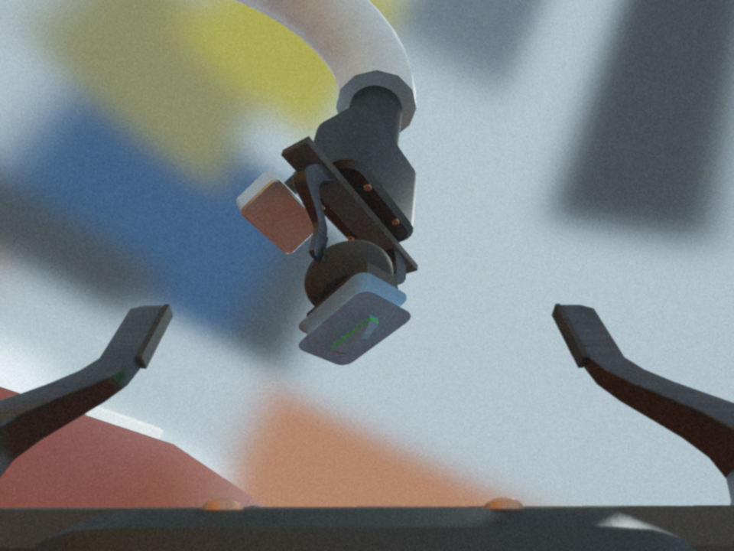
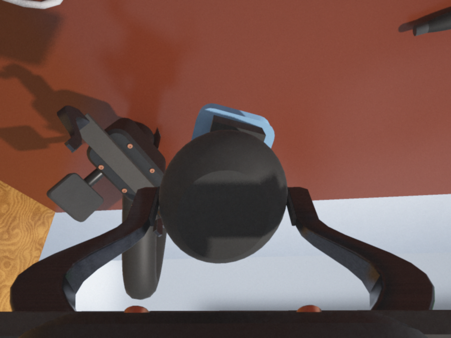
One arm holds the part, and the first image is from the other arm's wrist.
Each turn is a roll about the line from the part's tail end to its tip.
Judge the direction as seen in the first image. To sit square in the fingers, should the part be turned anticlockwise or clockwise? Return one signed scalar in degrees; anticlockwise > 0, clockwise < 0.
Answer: -15.1

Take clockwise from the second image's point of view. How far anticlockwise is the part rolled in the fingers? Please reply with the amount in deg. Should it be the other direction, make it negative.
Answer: -15.1

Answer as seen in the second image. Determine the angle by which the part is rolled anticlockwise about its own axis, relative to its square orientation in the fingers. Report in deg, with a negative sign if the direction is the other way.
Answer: -15.1

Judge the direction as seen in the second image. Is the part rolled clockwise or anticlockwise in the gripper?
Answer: clockwise
